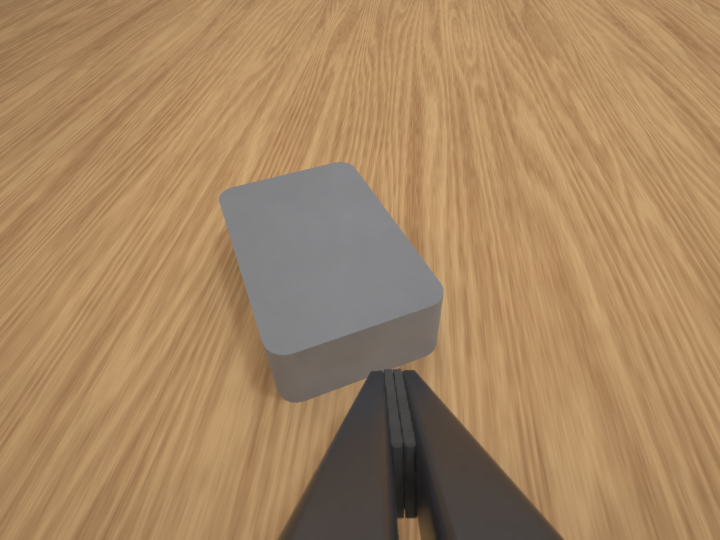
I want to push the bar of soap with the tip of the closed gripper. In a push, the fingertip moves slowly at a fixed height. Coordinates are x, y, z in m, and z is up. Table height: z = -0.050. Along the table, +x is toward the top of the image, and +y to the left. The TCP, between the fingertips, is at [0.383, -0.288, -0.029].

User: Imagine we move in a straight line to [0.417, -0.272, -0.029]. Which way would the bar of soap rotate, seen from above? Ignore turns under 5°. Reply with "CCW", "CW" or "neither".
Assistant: neither
